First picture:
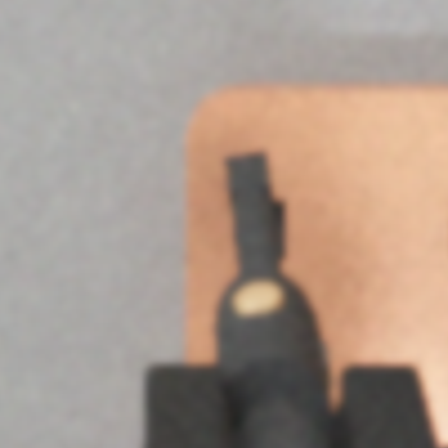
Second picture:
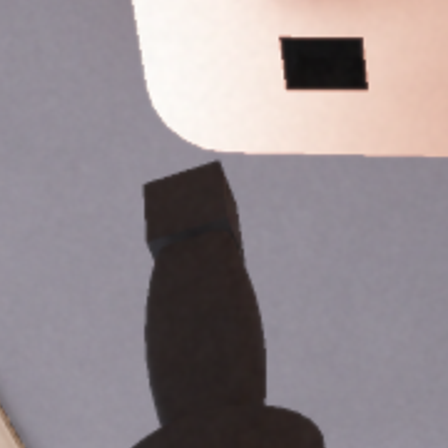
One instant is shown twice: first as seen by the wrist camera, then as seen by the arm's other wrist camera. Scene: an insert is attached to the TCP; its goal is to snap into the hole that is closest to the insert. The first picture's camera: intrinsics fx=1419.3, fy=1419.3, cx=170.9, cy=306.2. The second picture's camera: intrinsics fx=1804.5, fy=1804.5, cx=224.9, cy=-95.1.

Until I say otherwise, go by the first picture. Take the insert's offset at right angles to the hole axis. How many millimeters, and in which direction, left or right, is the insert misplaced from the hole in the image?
3.1 mm, left

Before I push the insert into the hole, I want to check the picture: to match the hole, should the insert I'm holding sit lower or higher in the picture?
lower

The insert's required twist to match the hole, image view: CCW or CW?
CW

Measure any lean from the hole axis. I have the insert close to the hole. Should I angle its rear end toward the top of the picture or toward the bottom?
Top

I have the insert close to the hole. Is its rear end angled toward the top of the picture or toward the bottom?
Bottom

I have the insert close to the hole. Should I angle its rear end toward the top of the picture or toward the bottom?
Top
